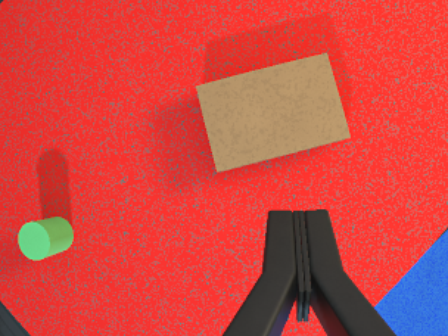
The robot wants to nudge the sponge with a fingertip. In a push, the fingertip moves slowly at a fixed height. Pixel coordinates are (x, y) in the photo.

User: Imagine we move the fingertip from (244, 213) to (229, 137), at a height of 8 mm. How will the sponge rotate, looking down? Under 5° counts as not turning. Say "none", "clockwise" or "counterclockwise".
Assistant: clockwise
